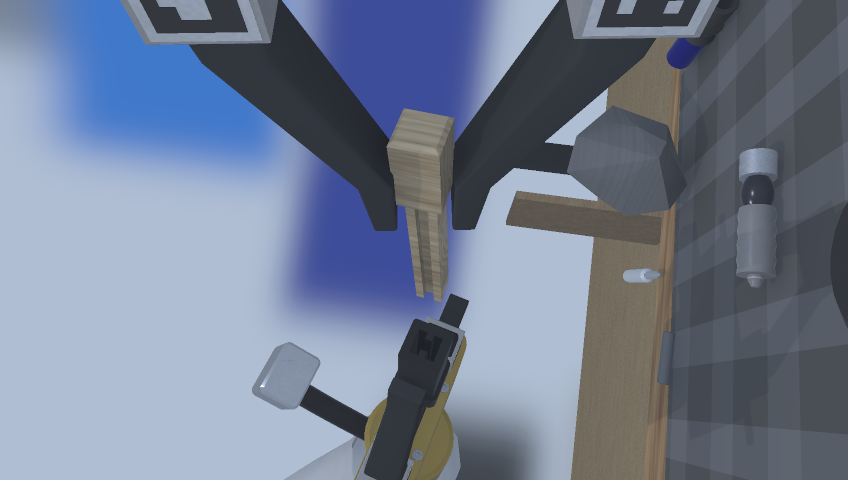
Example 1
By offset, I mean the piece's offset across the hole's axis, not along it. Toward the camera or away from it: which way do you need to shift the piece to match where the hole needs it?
Toward
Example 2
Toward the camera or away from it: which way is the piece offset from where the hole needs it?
Away
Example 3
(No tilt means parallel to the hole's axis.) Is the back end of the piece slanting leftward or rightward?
It slants leftward.
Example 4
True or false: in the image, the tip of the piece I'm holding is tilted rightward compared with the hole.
True
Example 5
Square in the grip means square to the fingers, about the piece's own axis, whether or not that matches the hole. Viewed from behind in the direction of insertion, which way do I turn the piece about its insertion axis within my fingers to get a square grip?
Anticlockwise
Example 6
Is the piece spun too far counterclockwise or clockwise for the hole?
Counterclockwise
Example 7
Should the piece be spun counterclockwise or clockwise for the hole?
Clockwise
